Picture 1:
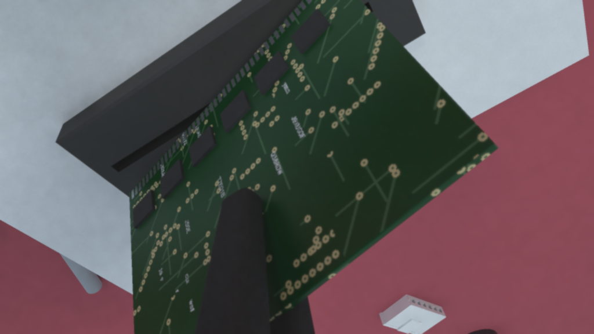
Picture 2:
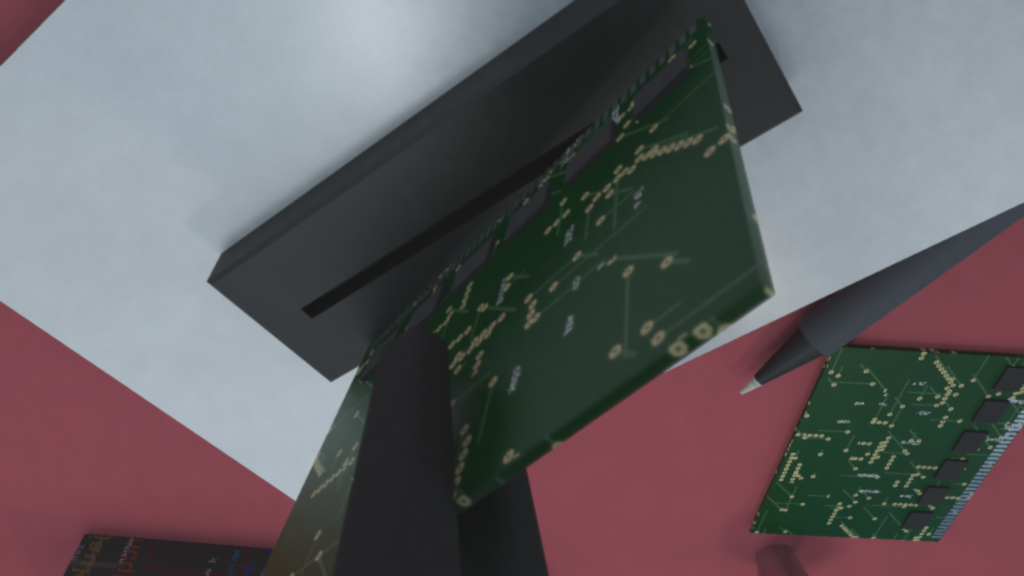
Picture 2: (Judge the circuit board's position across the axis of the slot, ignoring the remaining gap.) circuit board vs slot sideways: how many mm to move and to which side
3.8 mm, left

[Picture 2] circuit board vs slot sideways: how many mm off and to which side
3.8 mm, right

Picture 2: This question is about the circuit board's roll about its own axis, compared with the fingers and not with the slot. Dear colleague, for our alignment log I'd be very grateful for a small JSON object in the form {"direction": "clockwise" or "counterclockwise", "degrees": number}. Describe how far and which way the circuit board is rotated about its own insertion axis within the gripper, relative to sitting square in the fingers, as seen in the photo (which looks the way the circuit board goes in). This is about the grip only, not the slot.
{"direction": "counterclockwise", "degrees": 11}

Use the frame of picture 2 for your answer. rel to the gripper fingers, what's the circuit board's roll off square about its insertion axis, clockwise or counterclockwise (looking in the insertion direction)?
counterclockwise

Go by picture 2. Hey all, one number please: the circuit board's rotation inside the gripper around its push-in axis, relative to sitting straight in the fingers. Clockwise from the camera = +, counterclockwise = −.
-11°

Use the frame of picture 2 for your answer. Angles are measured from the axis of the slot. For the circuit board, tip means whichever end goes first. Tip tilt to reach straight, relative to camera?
3° toward the camera.

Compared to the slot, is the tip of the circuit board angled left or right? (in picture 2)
Right.

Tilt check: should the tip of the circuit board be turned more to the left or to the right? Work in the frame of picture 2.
left

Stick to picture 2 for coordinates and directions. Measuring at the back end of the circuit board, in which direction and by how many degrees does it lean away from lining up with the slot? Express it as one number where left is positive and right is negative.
+8°

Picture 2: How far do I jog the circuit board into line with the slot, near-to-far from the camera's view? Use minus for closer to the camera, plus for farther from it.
-1.0 mm

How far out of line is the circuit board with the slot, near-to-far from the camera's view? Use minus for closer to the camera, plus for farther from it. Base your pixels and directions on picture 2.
+1.0 mm

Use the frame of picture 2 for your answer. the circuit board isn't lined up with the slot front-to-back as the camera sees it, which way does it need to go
forward, toward the camera

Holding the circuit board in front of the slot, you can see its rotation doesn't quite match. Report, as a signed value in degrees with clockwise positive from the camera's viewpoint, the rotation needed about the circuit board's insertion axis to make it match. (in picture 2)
+14 degrees
